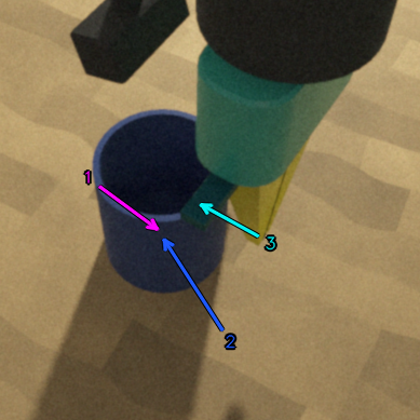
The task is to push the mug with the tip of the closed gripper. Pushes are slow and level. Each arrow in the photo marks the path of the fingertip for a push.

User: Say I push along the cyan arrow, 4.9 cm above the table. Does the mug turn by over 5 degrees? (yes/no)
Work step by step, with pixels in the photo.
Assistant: The push goes from (257, 235) to (201, 204).
In the photo, it goes mostly left.
The center of mass is at (171, 202). Projected to the push's height, it's at (170, 187).
The push's line passes through the center of mass.
Pushing left, through the center of mass, slides it with almost no turn.
Answer: no
